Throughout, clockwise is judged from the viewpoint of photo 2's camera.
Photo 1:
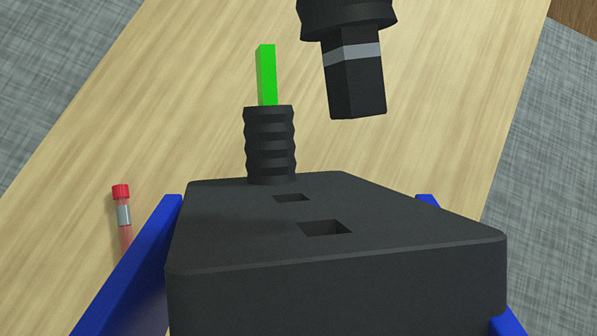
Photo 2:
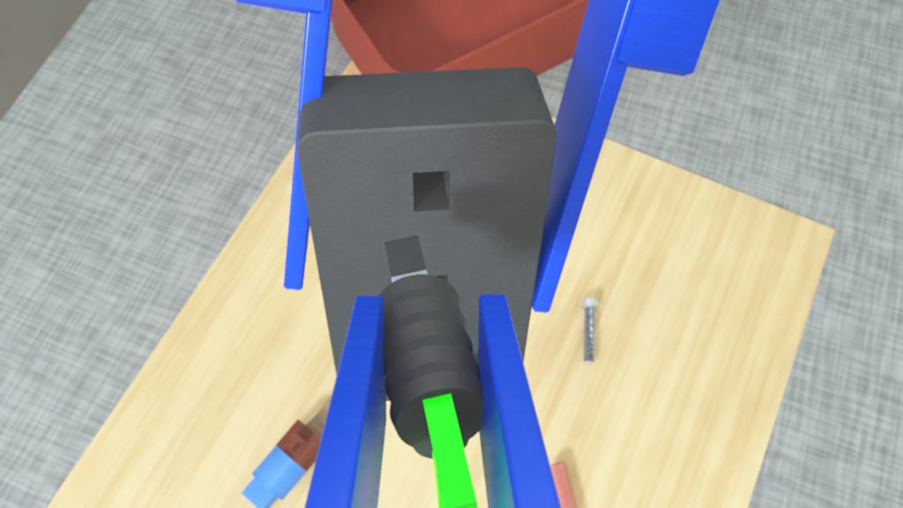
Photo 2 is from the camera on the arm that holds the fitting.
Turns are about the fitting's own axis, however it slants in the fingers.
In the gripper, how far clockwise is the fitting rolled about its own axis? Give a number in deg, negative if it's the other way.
-6

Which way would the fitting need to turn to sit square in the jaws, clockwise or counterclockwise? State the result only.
clockwise
